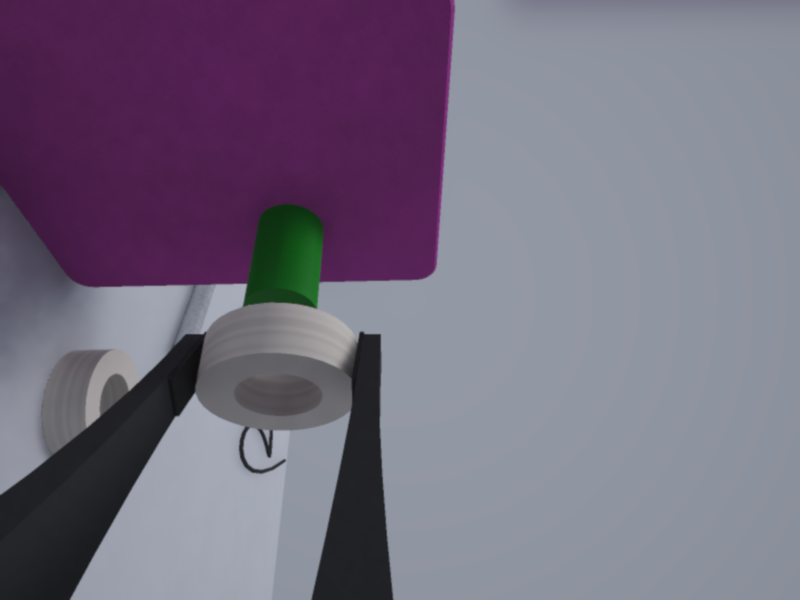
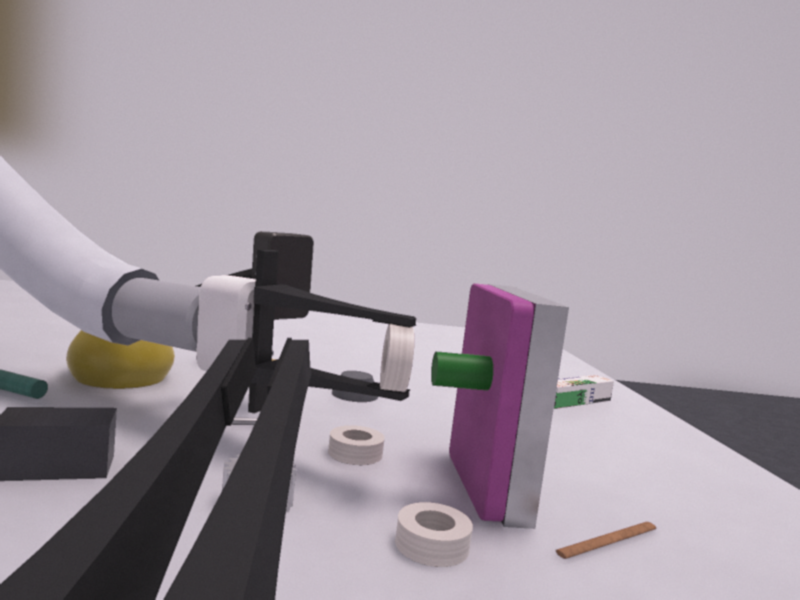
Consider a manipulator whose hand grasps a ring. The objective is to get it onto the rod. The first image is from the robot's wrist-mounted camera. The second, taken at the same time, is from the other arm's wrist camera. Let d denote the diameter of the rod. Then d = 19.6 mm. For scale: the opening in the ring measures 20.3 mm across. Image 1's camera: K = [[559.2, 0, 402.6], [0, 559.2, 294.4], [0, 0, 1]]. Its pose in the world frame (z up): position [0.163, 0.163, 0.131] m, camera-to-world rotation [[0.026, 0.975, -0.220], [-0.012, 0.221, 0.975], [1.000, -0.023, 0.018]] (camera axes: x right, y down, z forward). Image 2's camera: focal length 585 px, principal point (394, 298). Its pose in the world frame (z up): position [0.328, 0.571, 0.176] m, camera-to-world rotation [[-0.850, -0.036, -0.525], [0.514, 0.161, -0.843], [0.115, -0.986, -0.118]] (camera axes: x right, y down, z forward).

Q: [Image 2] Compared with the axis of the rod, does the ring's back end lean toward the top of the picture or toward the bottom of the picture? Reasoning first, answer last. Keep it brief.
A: Leading end at (408, 359)
10 mm back along its center line: (390, 356)
If it were straight, that would be at (390, 357)
The difference has a component of 0.5 px toward the top of the picture
At about 1.77 px/mm, that's 0.5 / 1.77 = 0.3 mm
Its back end leans asin(0.3 / 10) = 2° that way, so its leading end points toward the bottom of the picture
Answer: Up
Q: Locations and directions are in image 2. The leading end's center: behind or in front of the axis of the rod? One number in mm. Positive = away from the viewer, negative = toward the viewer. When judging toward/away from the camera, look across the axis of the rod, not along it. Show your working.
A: Image 2: leading end at (408, 359), rod at (434, 368)
Image 1: leading end at (283, 347), rod at (280, 311)
Let g be the gap along the axis, d the offset away from image 2's camera, and s the offset downward in image 2
s ≈ -4.0 mm
In image 2 it looks 15.1 mm out along the axis: 0.98 g + 0.19 d = 15.1
In image 1 it looks 8.9 mm out along the axis: 0.81 g - 0.52 d + 0.27 s = 8.9
Solving: g = 14.7 mm, d = 3.7 mm
Answer: 3.7
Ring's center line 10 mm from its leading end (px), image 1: (279, 383)
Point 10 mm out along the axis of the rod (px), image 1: (276, 342)
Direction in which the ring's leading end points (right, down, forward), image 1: [-0.06, -0.78, 0.62]
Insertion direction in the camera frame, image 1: [-0.03, -0.78, 0.62]
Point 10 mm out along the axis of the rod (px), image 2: (416, 366)
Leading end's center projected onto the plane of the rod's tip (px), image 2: (433, 361)
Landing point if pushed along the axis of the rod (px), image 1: (288, 300)
